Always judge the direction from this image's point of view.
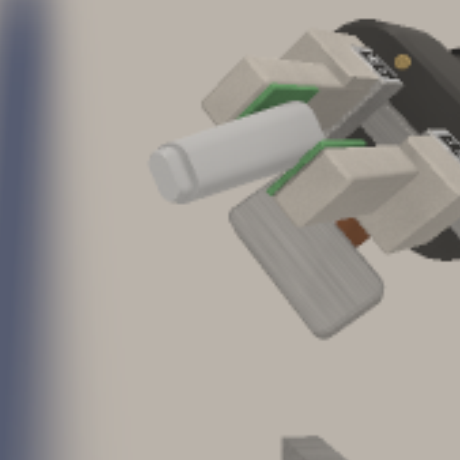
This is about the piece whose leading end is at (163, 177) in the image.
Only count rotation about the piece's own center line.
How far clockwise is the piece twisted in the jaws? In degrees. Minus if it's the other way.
19

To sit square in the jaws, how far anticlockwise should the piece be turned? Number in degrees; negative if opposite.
19
